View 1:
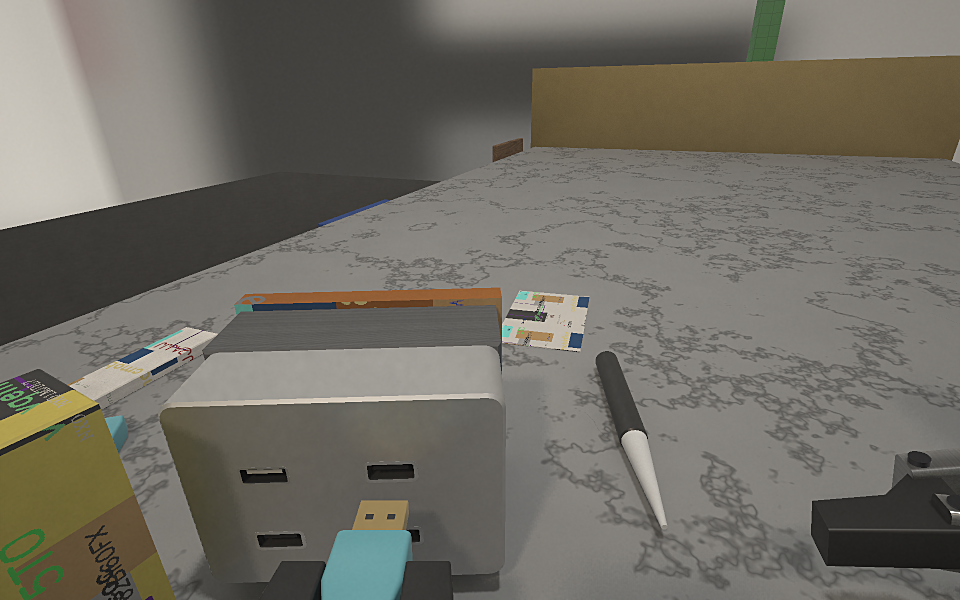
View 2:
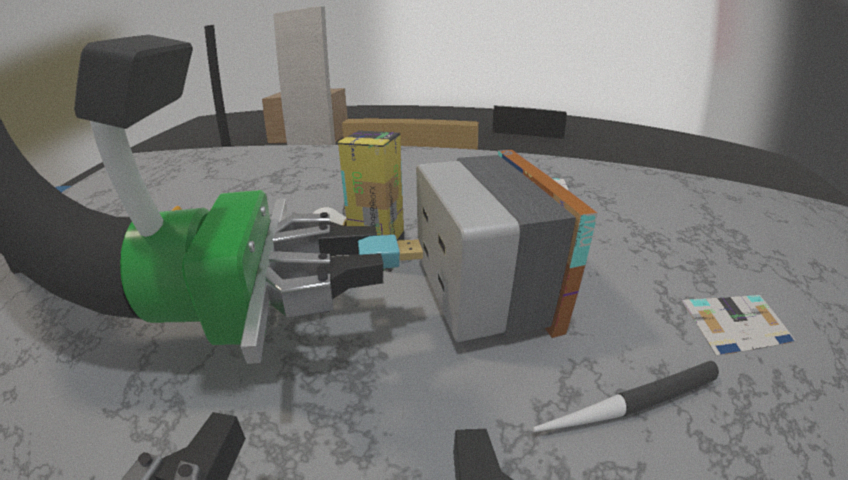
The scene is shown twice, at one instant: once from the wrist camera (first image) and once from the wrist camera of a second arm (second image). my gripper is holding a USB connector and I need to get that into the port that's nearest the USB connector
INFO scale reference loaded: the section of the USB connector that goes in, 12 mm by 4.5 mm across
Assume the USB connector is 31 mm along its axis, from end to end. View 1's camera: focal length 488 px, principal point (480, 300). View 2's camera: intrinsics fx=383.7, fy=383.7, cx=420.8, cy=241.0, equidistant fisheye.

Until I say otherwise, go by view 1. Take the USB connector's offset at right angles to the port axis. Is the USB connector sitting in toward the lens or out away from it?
out
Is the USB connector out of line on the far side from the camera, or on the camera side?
On the far side from the camera, 1 mm.
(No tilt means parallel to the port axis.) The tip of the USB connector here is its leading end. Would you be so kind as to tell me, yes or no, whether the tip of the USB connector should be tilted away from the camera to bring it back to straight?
No
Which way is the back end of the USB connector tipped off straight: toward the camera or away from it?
The back end is tipped toward the camera.
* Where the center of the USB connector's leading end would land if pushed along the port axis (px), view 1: (391, 474)
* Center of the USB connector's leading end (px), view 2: (420, 249)
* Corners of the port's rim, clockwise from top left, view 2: (438, 233), (445, 246), (445, 255), (438, 242)
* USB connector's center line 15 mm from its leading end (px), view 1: (373, 555)
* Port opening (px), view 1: (390, 471)
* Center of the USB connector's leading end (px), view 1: (385, 506)
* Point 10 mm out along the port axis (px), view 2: (422, 246)
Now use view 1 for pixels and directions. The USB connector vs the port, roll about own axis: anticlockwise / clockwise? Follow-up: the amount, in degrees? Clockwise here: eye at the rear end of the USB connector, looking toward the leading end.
Clockwise, 1 deg
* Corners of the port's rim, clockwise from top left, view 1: (366, 465), (413, 463), (414, 478), (368, 480)
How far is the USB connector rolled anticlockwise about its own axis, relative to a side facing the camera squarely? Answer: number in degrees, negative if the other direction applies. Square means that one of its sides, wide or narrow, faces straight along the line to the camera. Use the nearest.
15
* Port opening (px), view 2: (441, 244)
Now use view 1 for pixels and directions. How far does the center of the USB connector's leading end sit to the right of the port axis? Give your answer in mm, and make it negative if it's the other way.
0
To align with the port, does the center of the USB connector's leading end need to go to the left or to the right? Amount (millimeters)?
0 mm
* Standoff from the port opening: 11 mm
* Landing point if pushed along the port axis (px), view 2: (441, 246)
